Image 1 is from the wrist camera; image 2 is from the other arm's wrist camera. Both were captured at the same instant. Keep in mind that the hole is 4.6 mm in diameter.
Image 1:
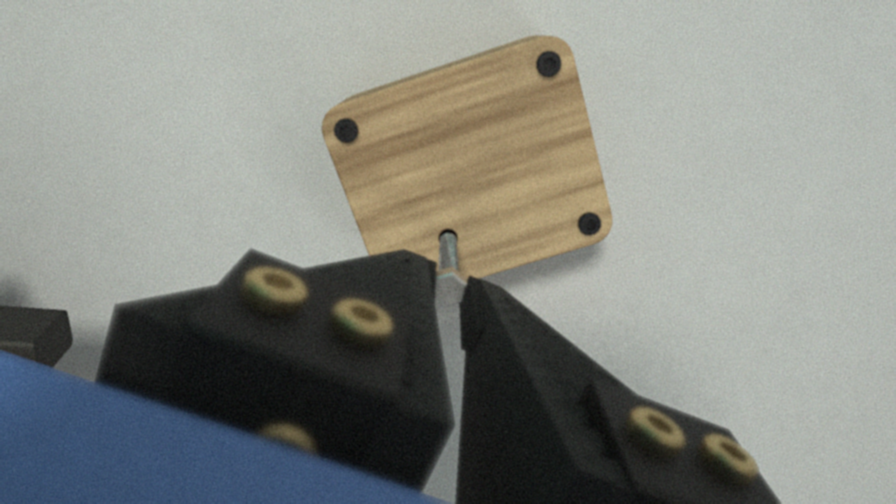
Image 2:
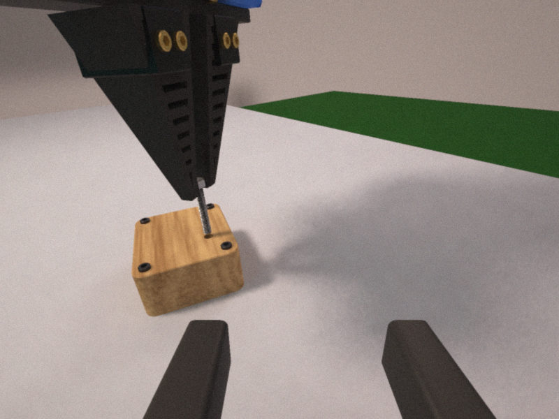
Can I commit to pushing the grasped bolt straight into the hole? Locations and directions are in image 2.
Yes. It's lined up and straight, so guide it straight in.
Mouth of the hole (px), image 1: (448, 238)
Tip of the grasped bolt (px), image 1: (448, 241)
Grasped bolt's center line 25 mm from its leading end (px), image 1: (448, 284)
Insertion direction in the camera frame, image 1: [0.00, -0.33, 0.94]
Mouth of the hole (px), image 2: (208, 236)
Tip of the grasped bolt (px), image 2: (207, 232)
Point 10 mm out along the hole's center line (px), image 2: (204, 218)
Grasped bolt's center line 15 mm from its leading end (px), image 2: (202, 205)
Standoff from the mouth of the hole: 2.2 mm
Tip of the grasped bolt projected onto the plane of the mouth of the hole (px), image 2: (208, 236)
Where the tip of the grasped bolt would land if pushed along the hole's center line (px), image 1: (448, 238)
